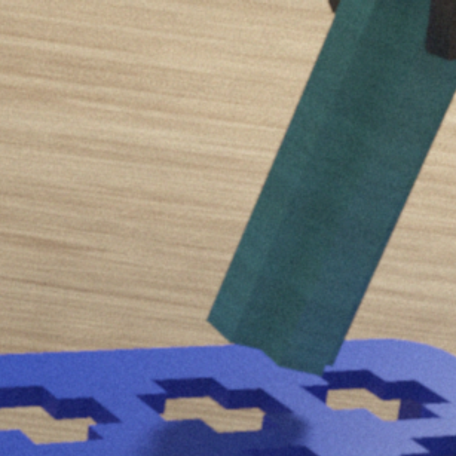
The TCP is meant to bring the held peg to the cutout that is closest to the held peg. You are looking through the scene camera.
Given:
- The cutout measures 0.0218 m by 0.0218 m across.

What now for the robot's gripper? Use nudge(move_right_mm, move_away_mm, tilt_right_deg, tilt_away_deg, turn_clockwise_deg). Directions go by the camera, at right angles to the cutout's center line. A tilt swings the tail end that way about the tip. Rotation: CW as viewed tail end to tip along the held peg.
nudge(-6.8, -3.9, -15, -2, 0)
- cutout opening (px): [214, 403]
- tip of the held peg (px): [269, 343]
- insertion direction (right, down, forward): [-0.14, 0.91, 0.40]
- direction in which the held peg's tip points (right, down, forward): [-0.39, 0.85, 0.35]
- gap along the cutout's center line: 9.2 mm
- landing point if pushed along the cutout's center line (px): [261, 401]
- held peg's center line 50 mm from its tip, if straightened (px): [319, 3]
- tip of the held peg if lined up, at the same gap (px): [222, 345]
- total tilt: 15 degrees
